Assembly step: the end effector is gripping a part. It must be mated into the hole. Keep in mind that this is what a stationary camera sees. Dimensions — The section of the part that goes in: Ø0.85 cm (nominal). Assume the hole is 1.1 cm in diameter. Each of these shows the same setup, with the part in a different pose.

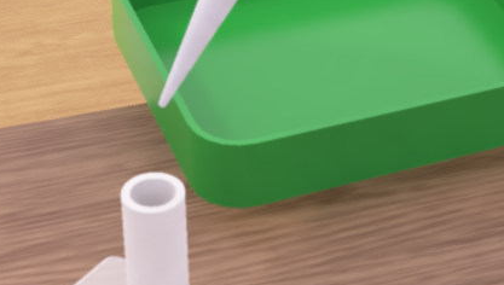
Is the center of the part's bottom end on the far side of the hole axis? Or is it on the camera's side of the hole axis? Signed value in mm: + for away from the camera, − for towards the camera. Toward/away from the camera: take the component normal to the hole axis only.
-1.9

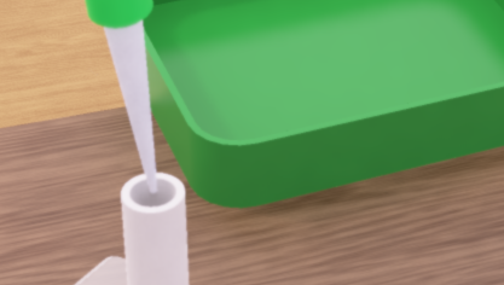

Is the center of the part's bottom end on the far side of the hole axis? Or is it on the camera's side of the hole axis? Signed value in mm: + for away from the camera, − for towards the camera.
-8.6

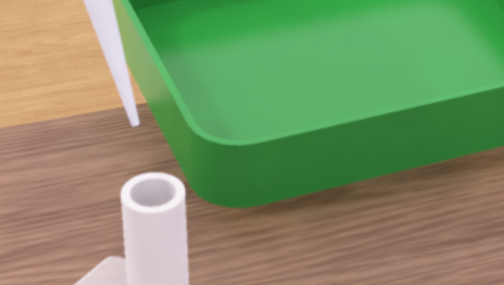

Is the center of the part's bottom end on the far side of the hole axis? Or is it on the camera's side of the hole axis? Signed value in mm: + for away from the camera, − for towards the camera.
-3.1

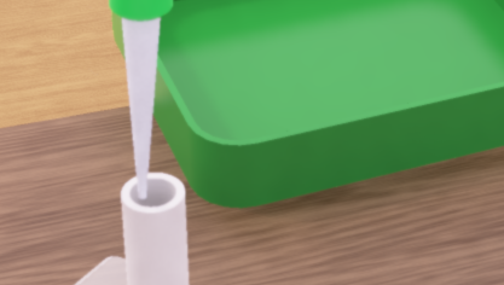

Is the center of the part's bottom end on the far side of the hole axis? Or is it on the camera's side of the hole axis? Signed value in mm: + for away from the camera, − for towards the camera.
-3.2

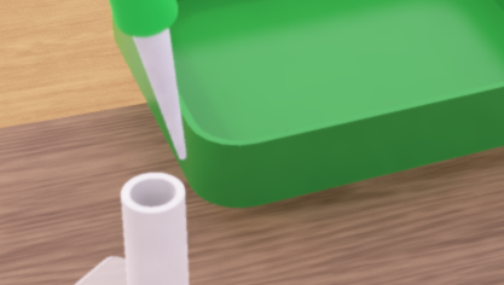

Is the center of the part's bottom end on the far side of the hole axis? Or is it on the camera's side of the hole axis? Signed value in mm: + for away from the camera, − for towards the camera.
6.3

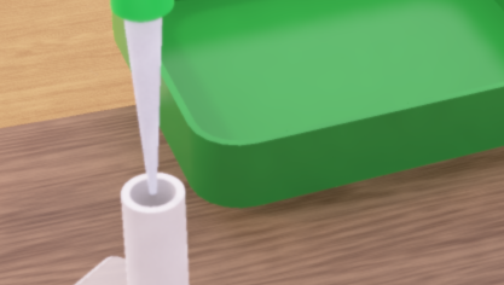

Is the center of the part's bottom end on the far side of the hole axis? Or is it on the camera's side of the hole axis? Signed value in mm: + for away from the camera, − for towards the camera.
0.0

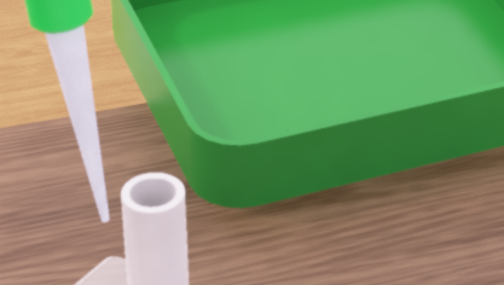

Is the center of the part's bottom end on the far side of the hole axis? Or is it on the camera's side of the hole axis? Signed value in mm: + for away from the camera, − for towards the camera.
-8.8

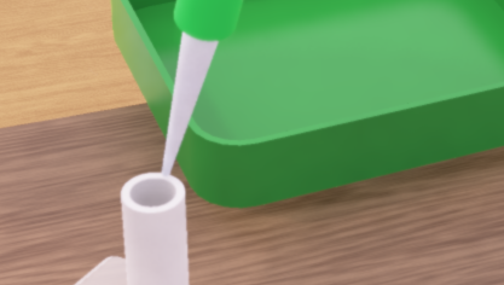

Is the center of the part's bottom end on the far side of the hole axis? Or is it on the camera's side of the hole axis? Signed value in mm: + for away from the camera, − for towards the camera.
5.5
